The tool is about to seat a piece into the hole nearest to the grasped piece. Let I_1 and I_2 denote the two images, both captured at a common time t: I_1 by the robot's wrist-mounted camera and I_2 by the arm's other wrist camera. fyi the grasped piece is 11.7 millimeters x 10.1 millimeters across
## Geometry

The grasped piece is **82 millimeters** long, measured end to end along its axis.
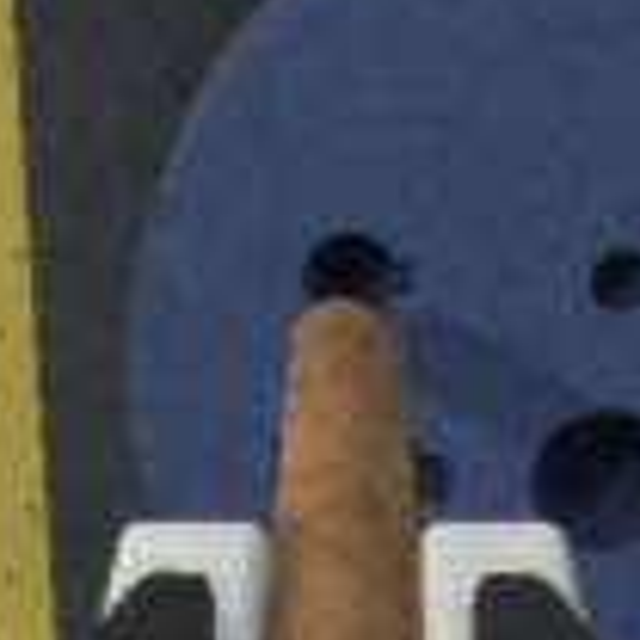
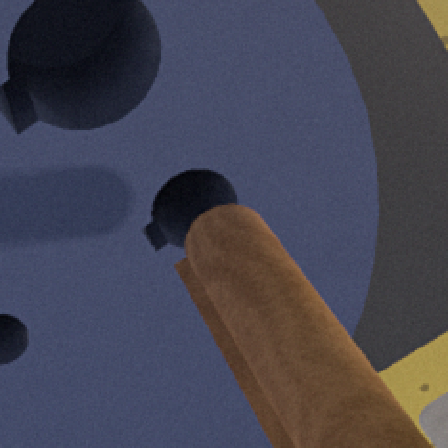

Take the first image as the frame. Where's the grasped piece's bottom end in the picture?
[339, 343]

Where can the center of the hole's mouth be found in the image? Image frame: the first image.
[350, 278]

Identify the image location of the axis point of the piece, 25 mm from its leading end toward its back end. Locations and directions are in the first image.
[337, 435]

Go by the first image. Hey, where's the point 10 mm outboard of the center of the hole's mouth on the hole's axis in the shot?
[350, 310]

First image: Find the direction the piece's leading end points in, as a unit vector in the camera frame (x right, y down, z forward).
[-0.03, -0.33, 0.94]

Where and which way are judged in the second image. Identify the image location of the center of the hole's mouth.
[194, 209]

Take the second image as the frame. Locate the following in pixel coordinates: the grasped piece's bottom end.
[226, 242]

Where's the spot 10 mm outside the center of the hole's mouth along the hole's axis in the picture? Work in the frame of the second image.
[213, 239]

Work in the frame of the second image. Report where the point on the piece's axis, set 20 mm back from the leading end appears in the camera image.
[280, 324]

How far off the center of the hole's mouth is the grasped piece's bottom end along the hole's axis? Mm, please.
15.4 mm

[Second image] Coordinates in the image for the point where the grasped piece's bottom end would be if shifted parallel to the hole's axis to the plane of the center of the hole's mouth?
[195, 195]

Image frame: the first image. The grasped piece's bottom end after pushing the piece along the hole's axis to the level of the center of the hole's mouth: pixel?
[340, 291]

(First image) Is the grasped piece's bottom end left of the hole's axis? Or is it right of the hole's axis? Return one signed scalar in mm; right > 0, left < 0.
-1.2

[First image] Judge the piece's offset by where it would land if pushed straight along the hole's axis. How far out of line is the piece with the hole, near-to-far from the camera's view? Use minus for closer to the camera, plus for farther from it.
+1.7 mm

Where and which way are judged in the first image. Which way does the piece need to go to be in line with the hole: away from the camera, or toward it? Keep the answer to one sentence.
It needs to go toward the camera.

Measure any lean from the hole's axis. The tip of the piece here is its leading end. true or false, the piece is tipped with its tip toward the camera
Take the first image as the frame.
false

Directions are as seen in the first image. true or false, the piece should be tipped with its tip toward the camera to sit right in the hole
true

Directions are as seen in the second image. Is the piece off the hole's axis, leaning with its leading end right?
no

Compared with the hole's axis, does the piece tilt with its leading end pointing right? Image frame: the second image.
no
